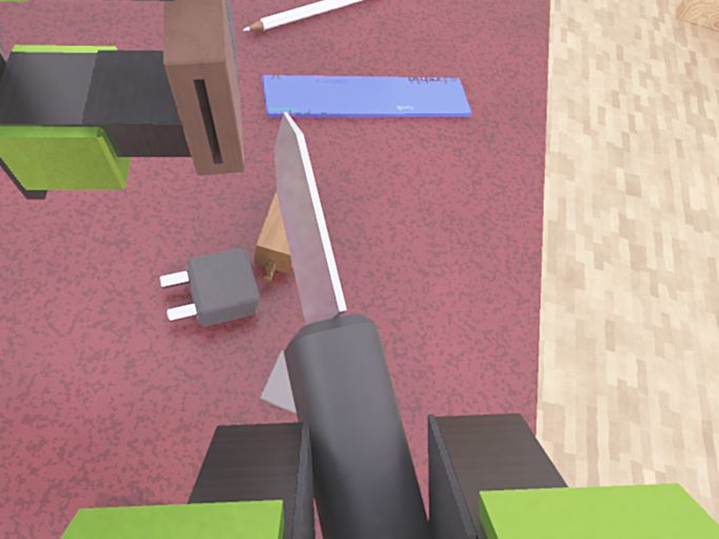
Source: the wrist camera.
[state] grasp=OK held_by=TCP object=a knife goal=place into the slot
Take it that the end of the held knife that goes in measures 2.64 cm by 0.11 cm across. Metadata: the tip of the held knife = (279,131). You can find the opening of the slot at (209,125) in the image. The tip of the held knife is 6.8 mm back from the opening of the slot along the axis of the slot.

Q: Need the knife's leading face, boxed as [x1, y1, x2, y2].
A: [274, 112, 286, 148]
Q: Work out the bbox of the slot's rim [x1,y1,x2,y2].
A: [193, 78, 223, 164]
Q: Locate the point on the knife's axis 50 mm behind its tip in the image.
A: (341,392)
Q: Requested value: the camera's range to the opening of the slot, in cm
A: 12.7 cm
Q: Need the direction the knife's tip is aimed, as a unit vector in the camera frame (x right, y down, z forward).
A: [-0.24, -0.93, 0.29]
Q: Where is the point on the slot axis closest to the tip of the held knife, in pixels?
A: (210,153)
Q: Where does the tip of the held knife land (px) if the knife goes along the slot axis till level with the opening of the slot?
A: (277,103)
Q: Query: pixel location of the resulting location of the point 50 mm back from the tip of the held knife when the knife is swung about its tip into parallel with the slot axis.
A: (307,390)
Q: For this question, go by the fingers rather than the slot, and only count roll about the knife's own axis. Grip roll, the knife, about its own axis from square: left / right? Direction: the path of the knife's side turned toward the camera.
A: Right
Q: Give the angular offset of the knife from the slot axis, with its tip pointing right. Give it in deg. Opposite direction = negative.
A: -7
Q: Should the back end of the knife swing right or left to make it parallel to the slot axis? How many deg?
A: Left, 7°
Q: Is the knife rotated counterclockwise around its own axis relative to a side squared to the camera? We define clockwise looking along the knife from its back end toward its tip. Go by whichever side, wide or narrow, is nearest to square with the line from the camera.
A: No
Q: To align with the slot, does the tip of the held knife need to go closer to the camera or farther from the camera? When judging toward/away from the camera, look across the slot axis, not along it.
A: Farther
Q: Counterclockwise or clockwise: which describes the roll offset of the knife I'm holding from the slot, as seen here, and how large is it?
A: Clockwise, 9°.
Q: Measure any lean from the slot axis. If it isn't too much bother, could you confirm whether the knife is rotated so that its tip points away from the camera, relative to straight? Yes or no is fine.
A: No
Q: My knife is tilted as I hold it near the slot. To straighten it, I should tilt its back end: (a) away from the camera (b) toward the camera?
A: b
